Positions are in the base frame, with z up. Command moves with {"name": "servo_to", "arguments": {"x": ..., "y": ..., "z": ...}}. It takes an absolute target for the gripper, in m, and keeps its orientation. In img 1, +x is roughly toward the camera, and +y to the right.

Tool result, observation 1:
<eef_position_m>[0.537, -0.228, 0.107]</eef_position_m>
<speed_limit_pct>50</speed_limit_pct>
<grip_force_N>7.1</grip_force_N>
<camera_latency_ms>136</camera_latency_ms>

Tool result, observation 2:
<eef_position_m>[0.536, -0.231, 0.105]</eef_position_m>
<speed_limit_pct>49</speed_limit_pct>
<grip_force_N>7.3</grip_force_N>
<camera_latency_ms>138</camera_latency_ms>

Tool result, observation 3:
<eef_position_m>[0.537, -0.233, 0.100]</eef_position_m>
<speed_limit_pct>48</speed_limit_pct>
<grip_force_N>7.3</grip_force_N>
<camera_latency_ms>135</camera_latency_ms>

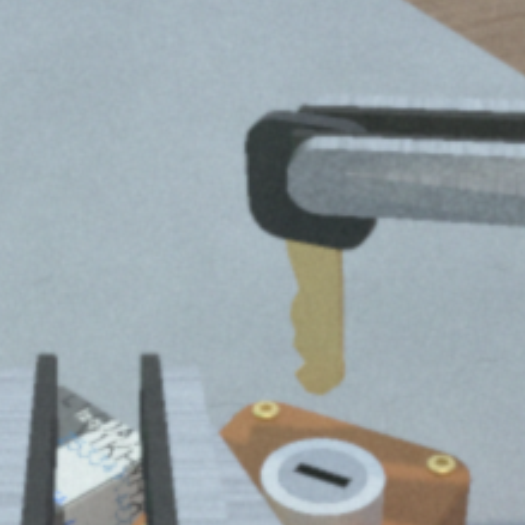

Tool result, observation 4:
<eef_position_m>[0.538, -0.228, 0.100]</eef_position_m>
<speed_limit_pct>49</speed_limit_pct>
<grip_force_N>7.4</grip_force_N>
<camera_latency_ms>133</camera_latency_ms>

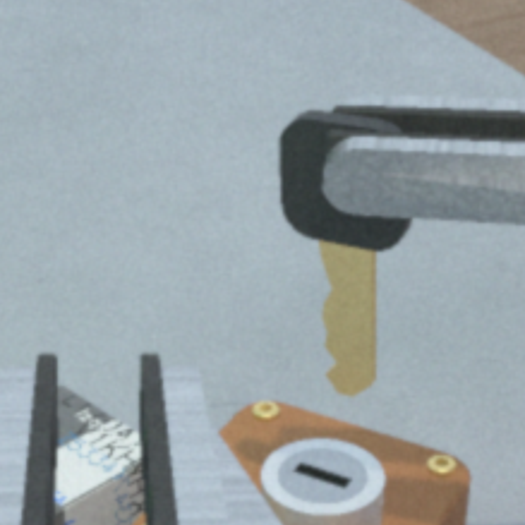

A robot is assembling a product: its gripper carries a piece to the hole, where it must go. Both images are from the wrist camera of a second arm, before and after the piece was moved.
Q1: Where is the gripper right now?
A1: [0.538, -0.228, 0.100]
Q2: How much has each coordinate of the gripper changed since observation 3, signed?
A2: [0.001, 0.005, 0.000]
